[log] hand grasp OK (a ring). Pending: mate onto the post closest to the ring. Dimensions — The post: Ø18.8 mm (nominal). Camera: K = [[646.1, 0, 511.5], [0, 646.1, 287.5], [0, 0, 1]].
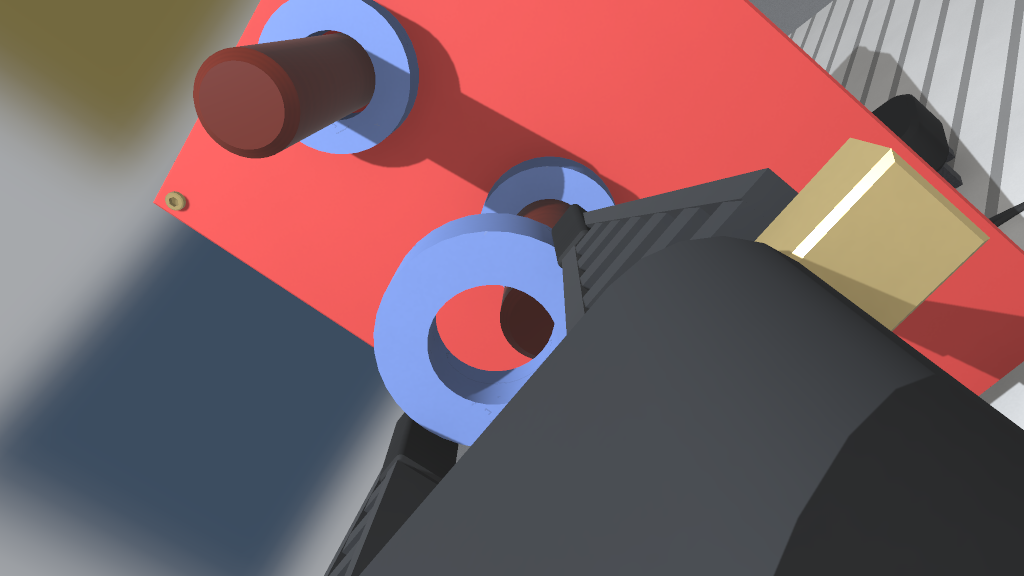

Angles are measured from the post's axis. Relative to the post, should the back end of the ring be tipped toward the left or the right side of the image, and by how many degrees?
Toward the left side, 3 degrees

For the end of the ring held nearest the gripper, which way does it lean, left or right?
right

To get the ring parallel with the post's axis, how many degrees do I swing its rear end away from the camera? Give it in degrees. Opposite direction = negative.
4

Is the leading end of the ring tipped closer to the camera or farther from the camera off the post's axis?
farther

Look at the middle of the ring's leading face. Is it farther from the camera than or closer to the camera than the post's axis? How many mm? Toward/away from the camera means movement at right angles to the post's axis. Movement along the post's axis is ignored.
5.1 mm closer

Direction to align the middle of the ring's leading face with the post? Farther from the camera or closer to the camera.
farther
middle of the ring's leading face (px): (495, 317)
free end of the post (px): (547, 323)
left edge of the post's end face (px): (509, 320)
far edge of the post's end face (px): (544, 357)
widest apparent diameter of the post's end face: 77 px
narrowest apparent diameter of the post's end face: 68 px
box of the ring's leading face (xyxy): [387, 212, 602, 411]
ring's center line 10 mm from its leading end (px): (493, 342)
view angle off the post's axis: 27°
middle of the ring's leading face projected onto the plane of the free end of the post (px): (499, 295)
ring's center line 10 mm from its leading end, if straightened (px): (490, 345)
